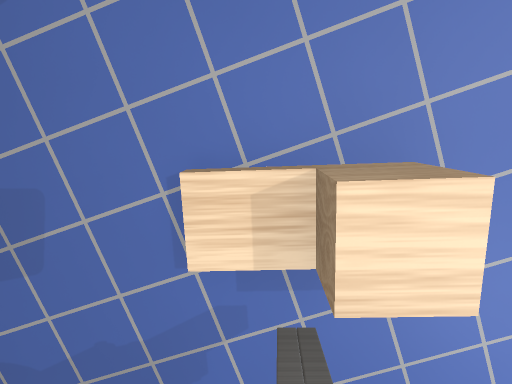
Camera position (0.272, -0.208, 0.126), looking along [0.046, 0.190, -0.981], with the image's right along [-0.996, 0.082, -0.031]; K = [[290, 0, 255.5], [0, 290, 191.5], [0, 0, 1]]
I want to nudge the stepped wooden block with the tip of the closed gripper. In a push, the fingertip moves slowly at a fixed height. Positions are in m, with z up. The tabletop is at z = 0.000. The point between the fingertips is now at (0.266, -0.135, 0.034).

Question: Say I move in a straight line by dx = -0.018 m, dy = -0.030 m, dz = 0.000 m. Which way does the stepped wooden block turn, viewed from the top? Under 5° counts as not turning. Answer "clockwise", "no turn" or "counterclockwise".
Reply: no turn

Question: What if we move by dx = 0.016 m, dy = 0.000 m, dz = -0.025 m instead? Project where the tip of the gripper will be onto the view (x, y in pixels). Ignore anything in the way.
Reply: (254, 304)

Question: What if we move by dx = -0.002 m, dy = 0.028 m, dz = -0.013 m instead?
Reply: (300, 379)

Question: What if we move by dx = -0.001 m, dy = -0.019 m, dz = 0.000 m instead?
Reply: (297, 294)

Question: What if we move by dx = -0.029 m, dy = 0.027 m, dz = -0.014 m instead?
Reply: (365, 372)

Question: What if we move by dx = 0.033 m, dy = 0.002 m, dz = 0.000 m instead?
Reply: (205, 352)

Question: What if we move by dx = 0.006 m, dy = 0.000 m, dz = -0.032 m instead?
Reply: (276, 295)

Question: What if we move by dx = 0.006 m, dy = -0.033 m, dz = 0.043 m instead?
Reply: (277, 348)
